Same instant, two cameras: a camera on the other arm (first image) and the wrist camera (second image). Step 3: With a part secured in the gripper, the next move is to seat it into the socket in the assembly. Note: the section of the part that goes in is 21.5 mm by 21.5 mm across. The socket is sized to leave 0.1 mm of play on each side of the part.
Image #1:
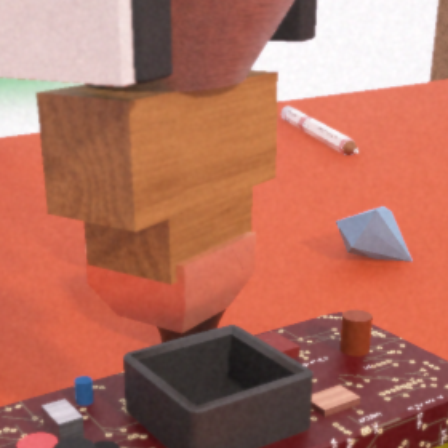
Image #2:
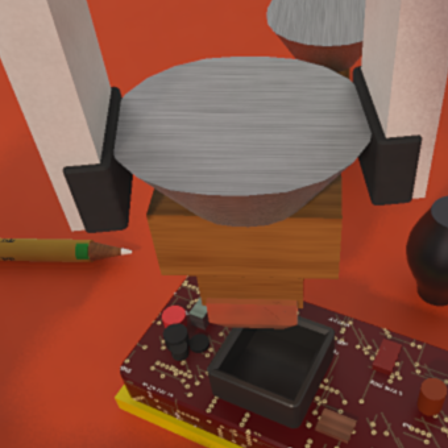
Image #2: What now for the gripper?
Turn the part 22.2 degrees clockwise, as seen from its top. Move the part 2.7 mm to the right and 7.3 mm toward the viewer. Then push it straight in.

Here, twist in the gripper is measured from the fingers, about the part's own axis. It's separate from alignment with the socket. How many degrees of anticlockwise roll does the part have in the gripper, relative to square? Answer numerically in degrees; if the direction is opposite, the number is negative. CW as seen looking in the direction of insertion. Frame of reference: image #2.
-9.0
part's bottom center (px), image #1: [173, 311]
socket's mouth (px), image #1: [216, 362]
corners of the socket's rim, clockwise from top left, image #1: [137, 355], [231, 329], [297, 370], [197, 402]
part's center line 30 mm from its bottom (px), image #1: [168, 145]
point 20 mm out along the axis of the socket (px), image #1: [216, 261]
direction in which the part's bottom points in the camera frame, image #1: [0.01, 0.91, 0.42]
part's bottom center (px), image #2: [258, 305]
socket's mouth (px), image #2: [272, 349]
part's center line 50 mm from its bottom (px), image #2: [244, 152]
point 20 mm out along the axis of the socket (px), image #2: [268, 303]
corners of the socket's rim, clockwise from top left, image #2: [254, 307], [325, 332], [292, 396], [217, 366]
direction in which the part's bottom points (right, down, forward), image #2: [0.02, 0.68, 0.73]
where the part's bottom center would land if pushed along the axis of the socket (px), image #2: [260, 328]
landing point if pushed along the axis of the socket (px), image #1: [175, 360]

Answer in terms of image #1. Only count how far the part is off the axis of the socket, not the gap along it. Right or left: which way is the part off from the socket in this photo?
It's off to the left.

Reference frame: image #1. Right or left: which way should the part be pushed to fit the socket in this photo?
It should be pushed to the right.
